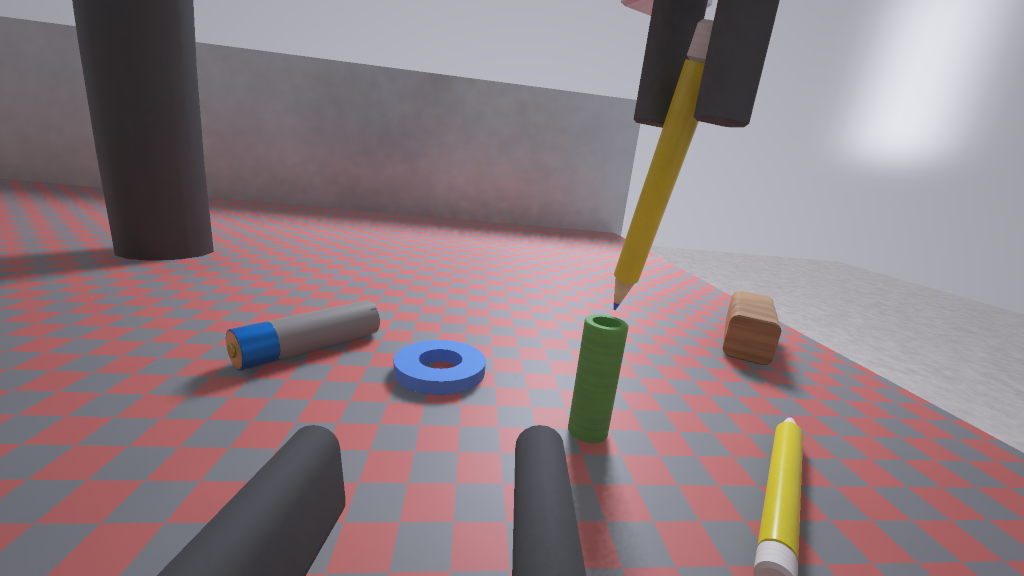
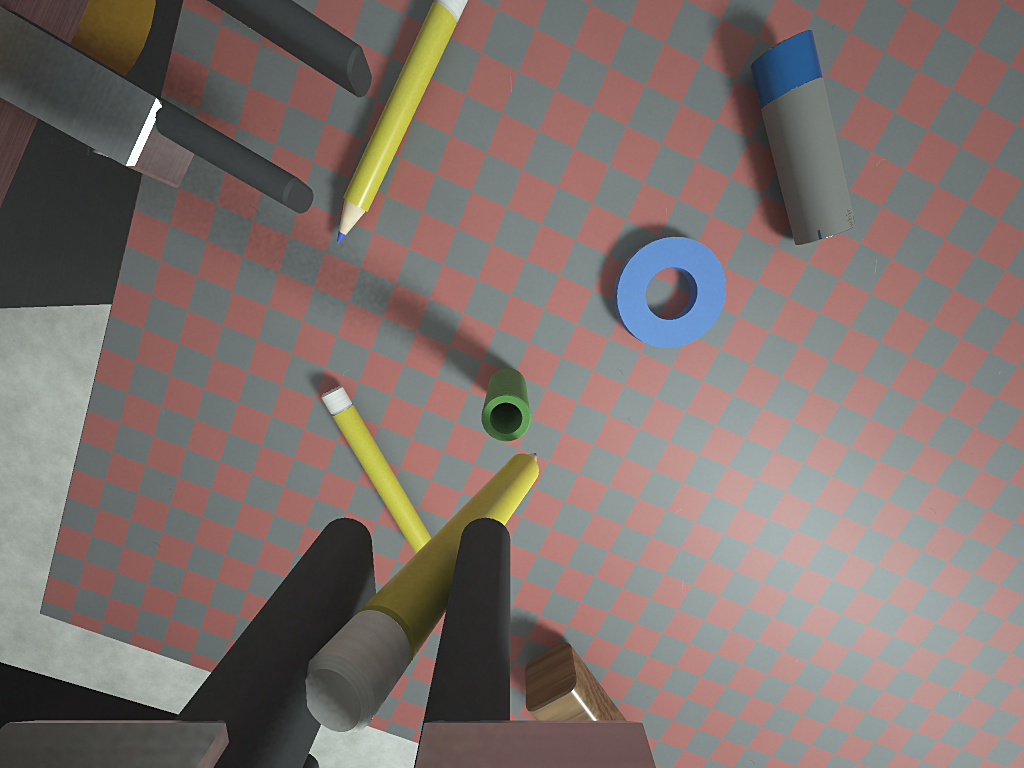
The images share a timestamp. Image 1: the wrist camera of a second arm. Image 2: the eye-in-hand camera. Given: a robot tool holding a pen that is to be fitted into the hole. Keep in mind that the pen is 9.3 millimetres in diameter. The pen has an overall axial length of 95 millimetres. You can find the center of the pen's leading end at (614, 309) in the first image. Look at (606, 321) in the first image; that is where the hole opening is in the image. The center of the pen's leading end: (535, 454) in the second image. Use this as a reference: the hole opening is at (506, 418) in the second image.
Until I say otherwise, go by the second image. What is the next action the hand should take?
Swing the pen's back end 16 deg right and 6 deg farther from the camera, pivoting on its leading end. Shift the pen 8.6 mm left and 12.5 mm closer to the camera. Then push it straight in.
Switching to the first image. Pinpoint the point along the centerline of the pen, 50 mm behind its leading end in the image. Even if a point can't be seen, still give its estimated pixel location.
(658, 187)
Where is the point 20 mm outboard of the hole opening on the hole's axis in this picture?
(616, 267)
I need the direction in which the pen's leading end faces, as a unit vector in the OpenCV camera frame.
[-0.16, 0.81, 0.56]
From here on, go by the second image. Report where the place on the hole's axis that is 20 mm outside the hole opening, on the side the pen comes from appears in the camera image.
(505, 440)
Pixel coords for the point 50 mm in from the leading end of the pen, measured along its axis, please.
(480, 520)
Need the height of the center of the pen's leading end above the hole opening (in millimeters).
0.3 mm
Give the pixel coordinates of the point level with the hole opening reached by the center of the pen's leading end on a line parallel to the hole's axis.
(535, 454)
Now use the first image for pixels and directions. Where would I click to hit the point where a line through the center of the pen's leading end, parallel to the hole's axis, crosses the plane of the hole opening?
(614, 310)
